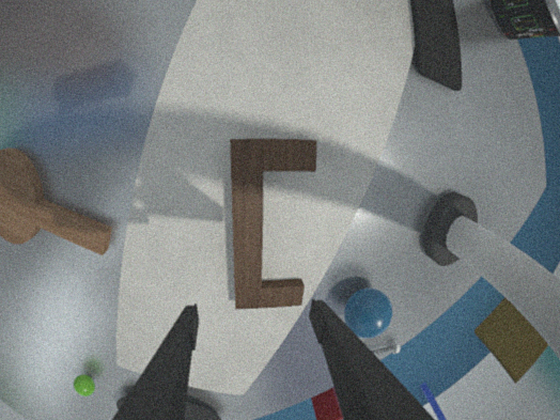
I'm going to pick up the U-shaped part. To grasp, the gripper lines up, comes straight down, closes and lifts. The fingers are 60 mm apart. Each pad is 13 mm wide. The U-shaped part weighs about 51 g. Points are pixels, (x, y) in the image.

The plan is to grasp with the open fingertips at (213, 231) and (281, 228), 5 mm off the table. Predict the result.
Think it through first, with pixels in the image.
Way in: clear.
The fingers overlap it by 8 mm from their tips.
Width at the pads: 24 mm
Once gripped, the pads press on it head-on.
Weight: about 51 g
Center of mass: (261, 232), 12 mm horizontally from the middle of where it's gripped
The pads can hold that.
Answer: It's held firmly, and lifts cleanly.
